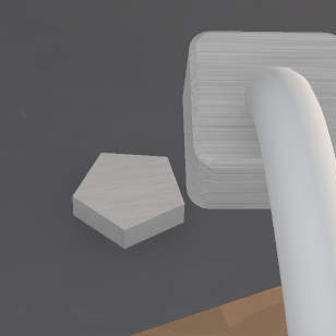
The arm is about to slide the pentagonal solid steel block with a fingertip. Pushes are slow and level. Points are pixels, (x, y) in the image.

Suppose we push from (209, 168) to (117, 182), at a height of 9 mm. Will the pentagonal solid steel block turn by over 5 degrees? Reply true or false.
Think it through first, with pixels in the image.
In the image, it goes mostly left.
The center of mass is at (130, 196).
The push's line passes above the center of mass.
Pushing left, above the center of mass, turns it counterclockwise.
Answer: true
